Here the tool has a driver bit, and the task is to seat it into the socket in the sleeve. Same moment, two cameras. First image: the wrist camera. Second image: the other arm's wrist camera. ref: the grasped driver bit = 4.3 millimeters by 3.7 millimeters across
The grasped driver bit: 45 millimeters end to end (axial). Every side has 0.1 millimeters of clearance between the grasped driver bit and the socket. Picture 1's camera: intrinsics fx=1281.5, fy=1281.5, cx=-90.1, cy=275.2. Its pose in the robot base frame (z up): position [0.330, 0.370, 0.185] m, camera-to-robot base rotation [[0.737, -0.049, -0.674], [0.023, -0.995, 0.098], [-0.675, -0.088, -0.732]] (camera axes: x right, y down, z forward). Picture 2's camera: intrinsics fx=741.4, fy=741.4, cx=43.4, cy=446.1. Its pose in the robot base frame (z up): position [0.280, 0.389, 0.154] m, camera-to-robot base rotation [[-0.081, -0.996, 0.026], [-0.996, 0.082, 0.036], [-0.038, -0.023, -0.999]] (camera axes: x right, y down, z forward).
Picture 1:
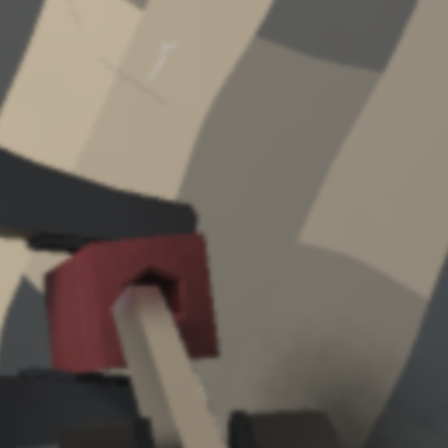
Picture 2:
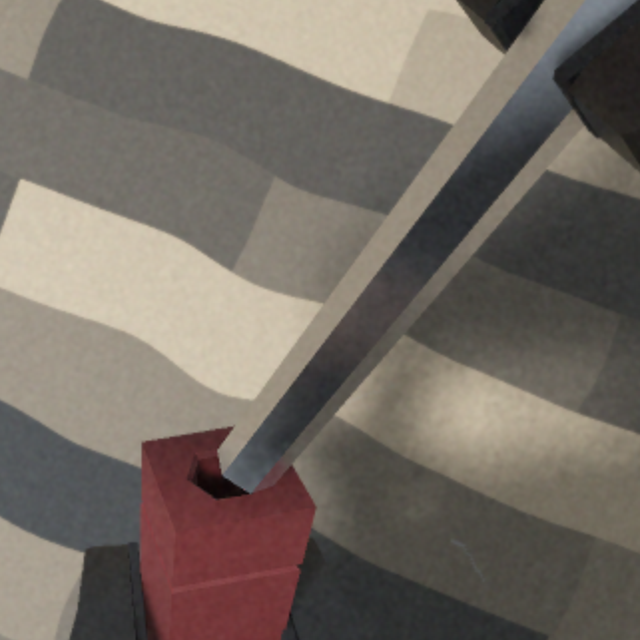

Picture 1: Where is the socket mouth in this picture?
(155, 300)
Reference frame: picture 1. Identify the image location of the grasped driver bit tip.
(140, 309)
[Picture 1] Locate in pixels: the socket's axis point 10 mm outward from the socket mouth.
(189, 288)
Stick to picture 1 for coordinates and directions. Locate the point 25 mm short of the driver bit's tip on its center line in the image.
(186, 440)
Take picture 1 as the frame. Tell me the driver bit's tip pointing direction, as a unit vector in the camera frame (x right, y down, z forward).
[0.07, -0.26, 0.96]
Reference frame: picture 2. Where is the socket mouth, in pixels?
(224, 472)
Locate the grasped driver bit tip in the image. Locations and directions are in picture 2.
(243, 470)
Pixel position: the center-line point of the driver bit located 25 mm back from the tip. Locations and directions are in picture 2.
(527, 111)
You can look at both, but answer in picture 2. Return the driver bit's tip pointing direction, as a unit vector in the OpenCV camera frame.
[-0.28, 0.63, 0.73]
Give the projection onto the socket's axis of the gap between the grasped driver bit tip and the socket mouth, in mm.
2 mm
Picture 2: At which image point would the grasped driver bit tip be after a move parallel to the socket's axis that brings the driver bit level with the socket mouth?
(240, 487)
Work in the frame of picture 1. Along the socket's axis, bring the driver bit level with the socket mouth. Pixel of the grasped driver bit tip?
(135, 310)
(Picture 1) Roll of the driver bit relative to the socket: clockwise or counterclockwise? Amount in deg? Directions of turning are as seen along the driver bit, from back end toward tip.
Counterclockwise, 21°
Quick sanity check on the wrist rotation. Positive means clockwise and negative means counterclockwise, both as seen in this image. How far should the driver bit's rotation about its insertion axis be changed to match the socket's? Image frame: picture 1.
21°
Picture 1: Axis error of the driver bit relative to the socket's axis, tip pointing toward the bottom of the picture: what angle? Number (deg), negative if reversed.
-21
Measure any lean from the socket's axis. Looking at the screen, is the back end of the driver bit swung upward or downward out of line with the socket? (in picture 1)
downward
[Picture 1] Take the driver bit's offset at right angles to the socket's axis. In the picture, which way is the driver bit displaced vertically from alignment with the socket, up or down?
Down
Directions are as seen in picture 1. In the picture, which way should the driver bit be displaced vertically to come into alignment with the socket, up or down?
Up
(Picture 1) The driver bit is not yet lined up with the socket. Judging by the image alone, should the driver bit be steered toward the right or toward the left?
Toward the right
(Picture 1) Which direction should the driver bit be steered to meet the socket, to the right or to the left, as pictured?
It should be steered to the right.
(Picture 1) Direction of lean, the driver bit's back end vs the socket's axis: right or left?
Left
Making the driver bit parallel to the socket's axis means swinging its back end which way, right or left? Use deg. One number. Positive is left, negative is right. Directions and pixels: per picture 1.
-6
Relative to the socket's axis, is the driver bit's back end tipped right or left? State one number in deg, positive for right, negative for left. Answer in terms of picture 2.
+22
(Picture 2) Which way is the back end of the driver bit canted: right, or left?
It's canted right.
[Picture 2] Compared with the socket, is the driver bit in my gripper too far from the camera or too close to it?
It's too close to the camera.
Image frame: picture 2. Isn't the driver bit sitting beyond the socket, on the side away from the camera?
No
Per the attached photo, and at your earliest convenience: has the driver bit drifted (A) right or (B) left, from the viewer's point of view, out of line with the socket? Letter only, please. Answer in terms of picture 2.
A
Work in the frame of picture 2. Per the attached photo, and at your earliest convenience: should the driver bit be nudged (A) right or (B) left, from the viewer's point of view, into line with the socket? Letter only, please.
B
